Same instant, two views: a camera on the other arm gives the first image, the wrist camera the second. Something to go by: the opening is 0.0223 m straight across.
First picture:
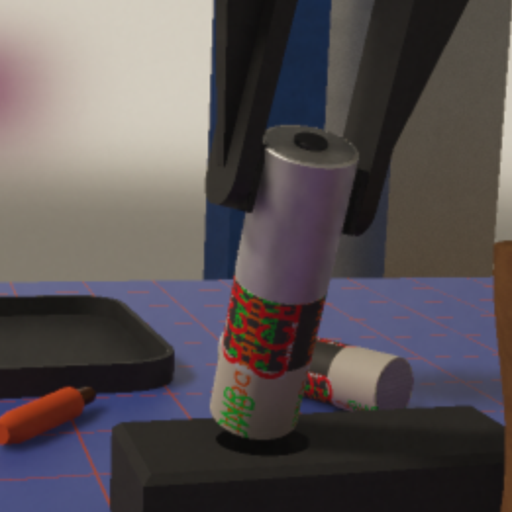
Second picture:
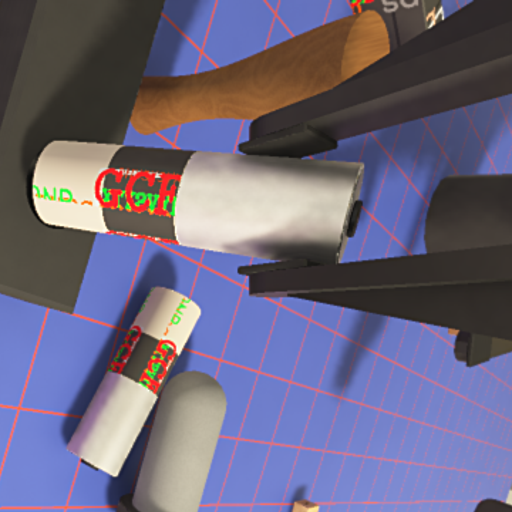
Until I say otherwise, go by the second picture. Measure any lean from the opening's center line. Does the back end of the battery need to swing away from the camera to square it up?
No
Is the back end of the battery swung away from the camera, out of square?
Yes
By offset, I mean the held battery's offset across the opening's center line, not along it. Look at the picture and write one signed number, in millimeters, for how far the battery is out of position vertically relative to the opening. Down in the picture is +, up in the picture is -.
-1.2 mm
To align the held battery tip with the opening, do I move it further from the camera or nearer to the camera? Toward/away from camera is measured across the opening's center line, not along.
further
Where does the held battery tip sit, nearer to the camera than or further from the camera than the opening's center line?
nearer
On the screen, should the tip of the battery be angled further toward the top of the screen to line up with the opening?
No
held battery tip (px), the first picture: (253, 412)
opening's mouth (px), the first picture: (263, 440)
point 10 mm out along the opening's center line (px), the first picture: (265, 399)
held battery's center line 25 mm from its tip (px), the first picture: (272, 325)
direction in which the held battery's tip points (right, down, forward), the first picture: [-0.17, 0.86, 0.48]
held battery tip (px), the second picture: (54, 183)
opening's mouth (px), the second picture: (59, 187)
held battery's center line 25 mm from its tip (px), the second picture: (142, 193)
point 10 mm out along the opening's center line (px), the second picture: (83, 187)
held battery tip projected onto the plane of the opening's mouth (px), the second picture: (43, 183)
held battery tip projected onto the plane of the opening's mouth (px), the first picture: (252, 433)
